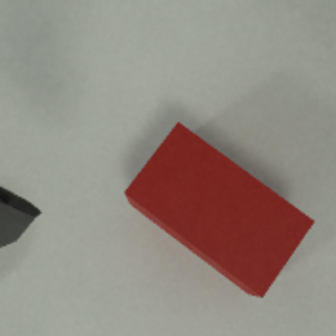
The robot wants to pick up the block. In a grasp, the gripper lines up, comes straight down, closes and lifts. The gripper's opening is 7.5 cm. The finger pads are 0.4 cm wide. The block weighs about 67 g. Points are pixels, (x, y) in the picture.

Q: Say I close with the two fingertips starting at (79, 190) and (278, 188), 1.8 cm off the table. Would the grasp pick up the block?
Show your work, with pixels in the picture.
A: Way in: clear.
The fingers overlap it by 2.3 cm from their tips.
They meet a corner or a slope.
That's too steep for friction to hold.
Answer: No
